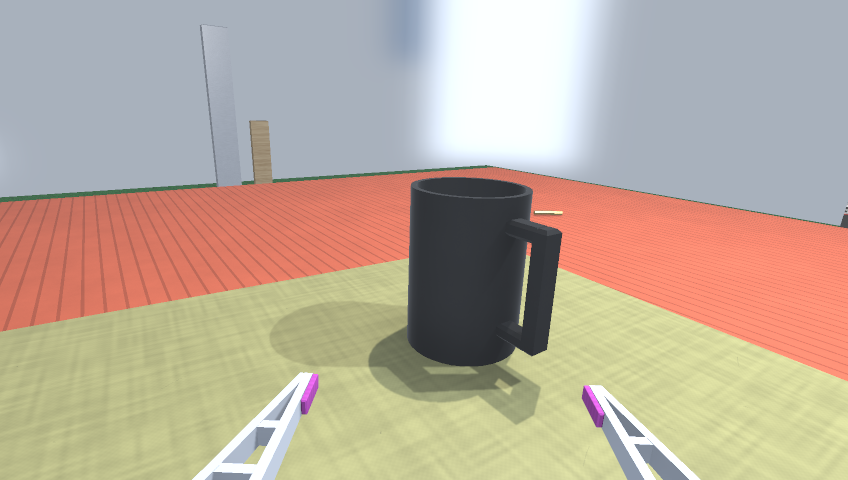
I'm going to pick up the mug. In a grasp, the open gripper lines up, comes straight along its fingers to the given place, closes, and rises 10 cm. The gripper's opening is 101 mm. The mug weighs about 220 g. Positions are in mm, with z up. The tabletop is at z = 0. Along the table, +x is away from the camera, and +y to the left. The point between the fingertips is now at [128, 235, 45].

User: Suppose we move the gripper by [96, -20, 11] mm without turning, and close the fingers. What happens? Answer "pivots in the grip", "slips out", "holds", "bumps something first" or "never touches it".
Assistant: holds
